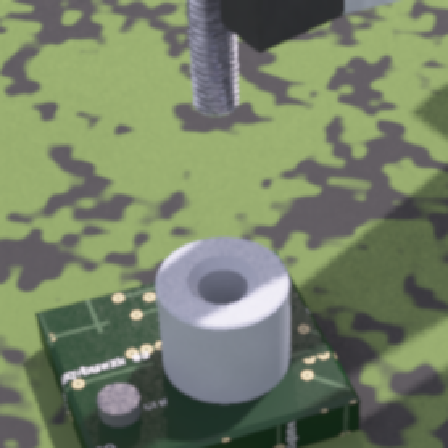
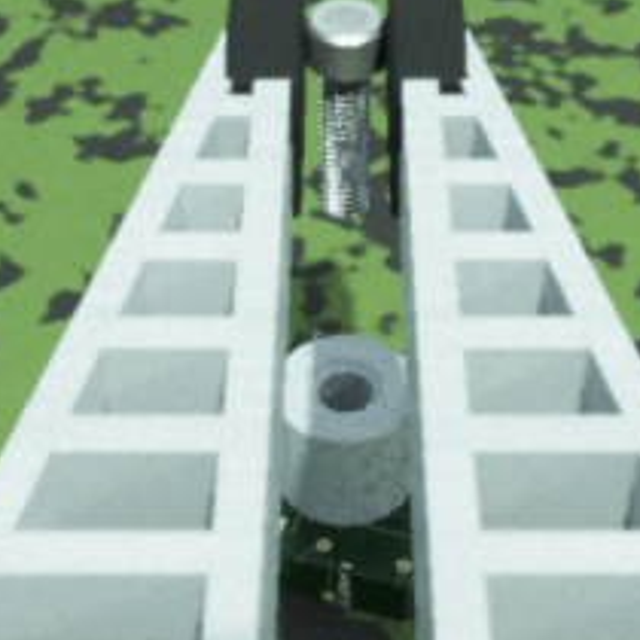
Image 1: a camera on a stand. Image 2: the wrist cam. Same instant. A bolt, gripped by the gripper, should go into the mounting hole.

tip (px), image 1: [216, 103]
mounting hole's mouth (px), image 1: [222, 279]
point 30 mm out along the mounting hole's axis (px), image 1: [213, 111]
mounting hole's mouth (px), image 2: [345, 384]
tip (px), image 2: [345, 204]
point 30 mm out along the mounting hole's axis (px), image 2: [346, 208]
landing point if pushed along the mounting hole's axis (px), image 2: [345, 387]
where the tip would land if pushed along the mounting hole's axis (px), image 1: [225, 279]

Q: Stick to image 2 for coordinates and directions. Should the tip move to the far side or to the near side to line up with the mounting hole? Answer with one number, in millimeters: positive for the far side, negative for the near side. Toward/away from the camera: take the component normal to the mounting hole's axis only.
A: 0.4

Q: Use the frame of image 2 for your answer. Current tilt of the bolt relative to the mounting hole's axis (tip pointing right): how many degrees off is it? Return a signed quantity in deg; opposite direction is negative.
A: 0

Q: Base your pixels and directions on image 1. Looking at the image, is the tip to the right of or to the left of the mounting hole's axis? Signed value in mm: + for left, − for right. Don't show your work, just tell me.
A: -0.4

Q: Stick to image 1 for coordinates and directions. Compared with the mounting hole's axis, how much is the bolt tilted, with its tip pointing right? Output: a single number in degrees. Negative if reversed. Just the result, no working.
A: 0

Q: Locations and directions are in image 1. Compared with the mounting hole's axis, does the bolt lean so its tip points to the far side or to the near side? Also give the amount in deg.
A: 0 degrees
